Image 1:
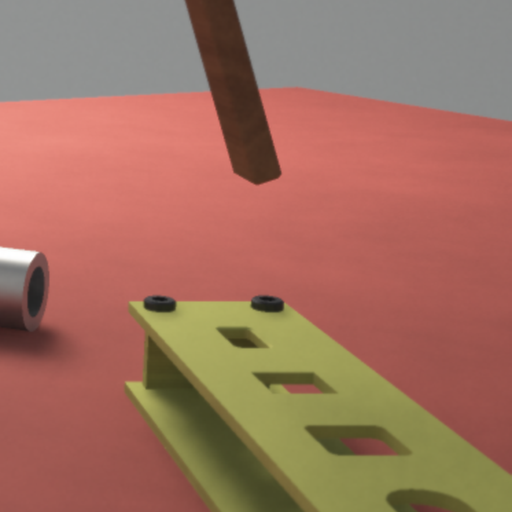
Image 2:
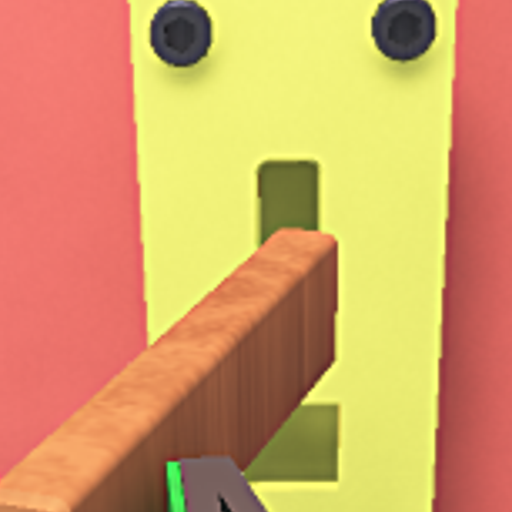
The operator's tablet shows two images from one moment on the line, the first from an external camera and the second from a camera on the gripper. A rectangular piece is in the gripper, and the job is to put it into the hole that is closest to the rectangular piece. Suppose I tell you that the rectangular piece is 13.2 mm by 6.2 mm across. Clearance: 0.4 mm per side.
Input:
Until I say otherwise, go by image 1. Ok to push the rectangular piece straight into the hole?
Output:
Not yet. Swing the rectangular piece's rear end 18° right and 7° to the far side, pivoting on its tip. Shift the rectangular piece 1 mm left and 4 mm to the near side. Then push it straight in.
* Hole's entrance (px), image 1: [243, 337]
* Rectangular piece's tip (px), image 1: [258, 176]
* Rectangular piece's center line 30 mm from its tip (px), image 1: [218, 36]
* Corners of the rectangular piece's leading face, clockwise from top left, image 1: [237, 174], [259, 167], [279, 177], [256, 185]
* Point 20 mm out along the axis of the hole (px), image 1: [249, 241]
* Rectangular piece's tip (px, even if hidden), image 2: [308, 296]
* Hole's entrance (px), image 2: [289, 223]
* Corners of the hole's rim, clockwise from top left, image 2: [257, 163], [320, 162], [319, 281], [259, 282]
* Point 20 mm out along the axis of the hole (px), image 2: [288, 282]
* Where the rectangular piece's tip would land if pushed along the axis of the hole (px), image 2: [306, 196]
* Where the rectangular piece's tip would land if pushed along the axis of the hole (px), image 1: [248, 332]
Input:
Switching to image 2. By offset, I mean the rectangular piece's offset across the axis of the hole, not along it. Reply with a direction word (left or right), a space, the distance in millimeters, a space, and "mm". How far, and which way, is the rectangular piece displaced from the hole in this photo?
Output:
right 2 mm
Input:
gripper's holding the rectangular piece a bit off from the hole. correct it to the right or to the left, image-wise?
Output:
to the left
